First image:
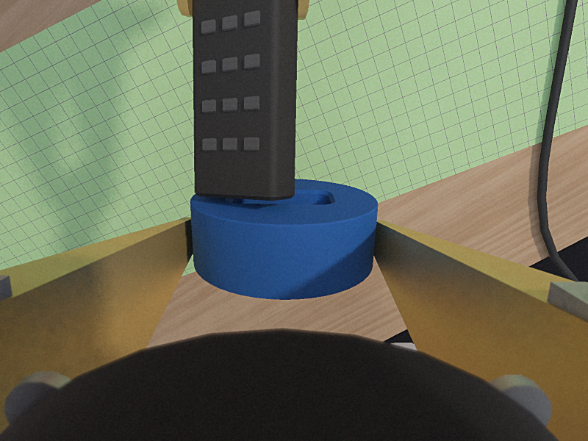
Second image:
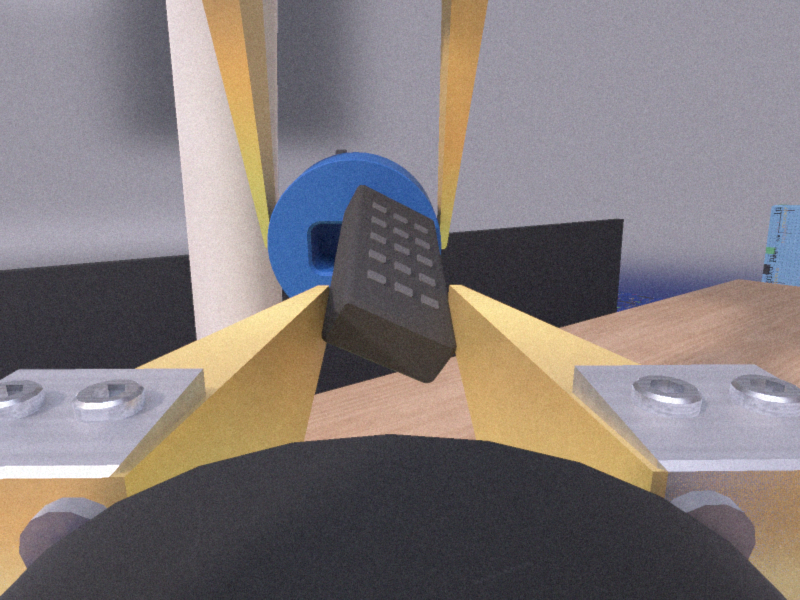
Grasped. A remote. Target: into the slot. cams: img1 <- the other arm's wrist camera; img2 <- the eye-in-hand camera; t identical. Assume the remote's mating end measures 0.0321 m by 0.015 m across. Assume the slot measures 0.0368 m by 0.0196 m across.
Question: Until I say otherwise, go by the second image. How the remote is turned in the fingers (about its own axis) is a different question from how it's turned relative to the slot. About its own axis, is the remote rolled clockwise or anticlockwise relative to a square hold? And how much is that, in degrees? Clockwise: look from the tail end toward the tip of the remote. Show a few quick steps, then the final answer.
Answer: Across its tip, its midline runs from (353, 200) to (423, 235)
Square in the fingers, that would run from (349, 218) to (429, 217)
So it's rolled about 28° clockwise
Answer: 28 degrees clockwise
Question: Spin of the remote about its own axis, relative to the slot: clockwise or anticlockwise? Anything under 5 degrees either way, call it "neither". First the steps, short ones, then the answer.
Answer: Across its tip, its midline runs from (353, 200) to (423, 235)
Matched to the slot, that would run from (349, 218) to (429, 217)
So it's rolled about 28° clockwise
Answer: clockwise
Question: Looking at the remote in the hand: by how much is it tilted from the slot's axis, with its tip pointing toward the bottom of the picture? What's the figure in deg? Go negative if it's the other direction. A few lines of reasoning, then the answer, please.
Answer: Tip at (389, 218)
50 mm back along its center line: (389, 284)
If it were straight, that would be at (389, 256)
The difference has a component of 28.3 px toward the bottom of the picture
At about 3.26 px/mm, that's 28.3 / 3.26 = 8.7 mm
Its tail end leans asin(8.7 / 50) = 10° that way, so its tip points toward the top of the picture
Answer: -10
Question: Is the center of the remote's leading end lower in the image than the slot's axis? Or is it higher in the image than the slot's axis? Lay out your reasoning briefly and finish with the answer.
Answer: Tip at (389, 218), slot at (358, 248)
Gap along the axis ≈ 2.6 mm
Pushed straight in, it lands at (389, 216)
Its miss has a component of 32.3 px toward the top of the picture
Scale that way ≈ 2.54 px/mm
Offset = 32.3 / 2.54 = 12.7 mm
Answer: higher
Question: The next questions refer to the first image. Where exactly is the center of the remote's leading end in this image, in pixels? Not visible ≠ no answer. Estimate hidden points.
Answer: (243, 197)
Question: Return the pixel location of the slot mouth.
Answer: (280, 196)
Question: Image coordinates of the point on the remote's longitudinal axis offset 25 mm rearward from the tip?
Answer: (244, 121)
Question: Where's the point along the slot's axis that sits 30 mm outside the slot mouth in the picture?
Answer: (281, 112)
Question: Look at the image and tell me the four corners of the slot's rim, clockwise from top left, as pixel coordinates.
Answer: (233, 189), (327, 190), (333, 203), (226, 202)
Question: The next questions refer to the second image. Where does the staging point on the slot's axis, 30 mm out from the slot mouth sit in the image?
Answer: (353, 273)
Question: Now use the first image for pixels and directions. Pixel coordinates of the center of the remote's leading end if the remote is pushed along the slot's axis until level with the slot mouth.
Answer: (244, 204)
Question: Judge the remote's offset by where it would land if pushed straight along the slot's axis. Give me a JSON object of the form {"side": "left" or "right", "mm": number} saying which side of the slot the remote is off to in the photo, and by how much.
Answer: {"side": "left", "mm": 12.8}
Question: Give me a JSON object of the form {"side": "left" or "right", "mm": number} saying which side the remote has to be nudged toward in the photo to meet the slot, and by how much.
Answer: {"side": "right", "mm": 12.8}
